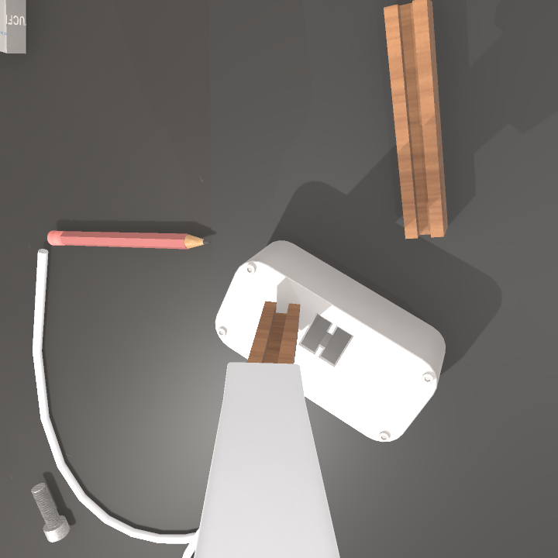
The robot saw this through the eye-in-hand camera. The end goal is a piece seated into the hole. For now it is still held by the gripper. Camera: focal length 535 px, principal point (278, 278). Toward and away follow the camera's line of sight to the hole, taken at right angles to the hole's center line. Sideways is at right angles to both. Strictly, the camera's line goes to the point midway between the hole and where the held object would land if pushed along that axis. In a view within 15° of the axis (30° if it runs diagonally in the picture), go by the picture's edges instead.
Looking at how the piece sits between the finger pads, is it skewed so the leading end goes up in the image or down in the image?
down

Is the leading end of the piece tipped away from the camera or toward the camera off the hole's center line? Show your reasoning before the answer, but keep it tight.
Leading end at (281, 318)
30 mm back along its center line: (273, 355)
If it were straight, that would be at (249, 353)
The difference has a component of 11.3 px toward the camera
At about 2.27 px/mm, that's 11.3 / 2.27 = 5.0 mm
Its rear end leans asin(5.0 / 30) = 10° that way, so its leading end points away from the camera
Answer: away

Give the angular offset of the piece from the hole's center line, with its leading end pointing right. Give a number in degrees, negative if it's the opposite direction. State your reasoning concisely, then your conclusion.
Leading end at (281, 318)
30 mm back along its center line: (273, 355)
If it were straight, that would be at (249, 353)
The difference has a component of 20.2 px right
At about 2.85 px/mm, that's 20.2 / 2.85 = 7.1 mm
Its rear end leans asin(7.1 / 30) = 14° that way, so its leading end points left
Answer: -14

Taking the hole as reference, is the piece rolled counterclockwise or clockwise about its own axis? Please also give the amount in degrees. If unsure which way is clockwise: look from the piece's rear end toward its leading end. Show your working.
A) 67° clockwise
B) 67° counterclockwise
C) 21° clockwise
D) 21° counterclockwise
Across its leading end, its midline runs from (264, 317) to (299, 320)
Matched to the hole, that would run from (265, 311) to (297, 325)
So it's rolled about 21° counterclockwise
Answer: D
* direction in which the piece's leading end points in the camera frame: [0.09, -0.36, 0.93]
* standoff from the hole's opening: 3.5 mm
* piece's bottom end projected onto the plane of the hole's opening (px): (284, 315)
